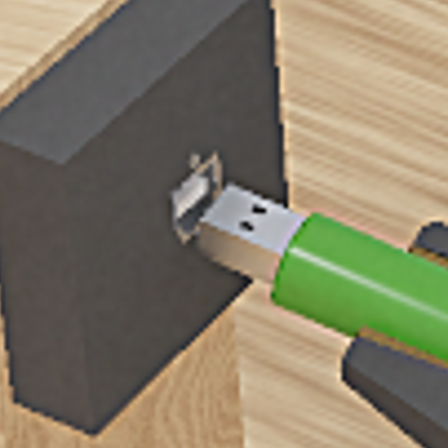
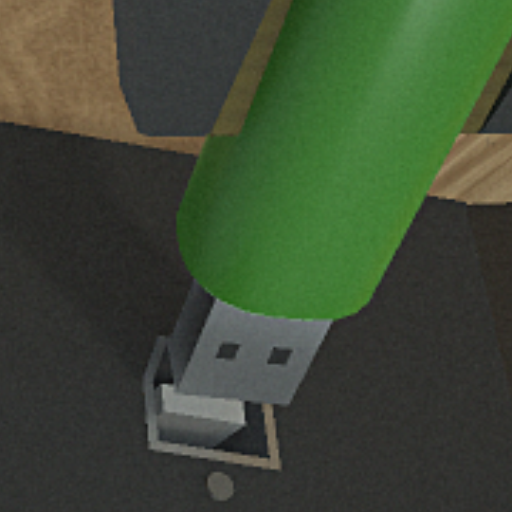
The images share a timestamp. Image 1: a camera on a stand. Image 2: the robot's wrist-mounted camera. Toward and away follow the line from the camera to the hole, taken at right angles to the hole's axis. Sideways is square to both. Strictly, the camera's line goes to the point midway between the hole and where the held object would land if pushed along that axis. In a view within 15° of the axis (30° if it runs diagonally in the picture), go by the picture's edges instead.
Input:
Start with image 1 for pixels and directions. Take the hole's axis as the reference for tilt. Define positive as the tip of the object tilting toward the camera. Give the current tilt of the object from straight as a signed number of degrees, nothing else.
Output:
16
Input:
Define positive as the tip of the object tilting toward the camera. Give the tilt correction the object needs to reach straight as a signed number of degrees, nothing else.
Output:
-16
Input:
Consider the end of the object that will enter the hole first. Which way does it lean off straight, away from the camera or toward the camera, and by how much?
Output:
Toward the camera, 16°
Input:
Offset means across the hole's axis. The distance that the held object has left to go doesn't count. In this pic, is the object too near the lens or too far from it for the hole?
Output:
Too far
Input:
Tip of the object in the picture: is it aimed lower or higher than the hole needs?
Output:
higher
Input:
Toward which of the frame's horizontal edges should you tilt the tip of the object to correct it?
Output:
Toward the bottom edge
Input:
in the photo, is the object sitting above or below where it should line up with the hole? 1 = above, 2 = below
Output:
2
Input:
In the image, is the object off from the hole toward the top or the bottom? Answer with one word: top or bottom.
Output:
bottom
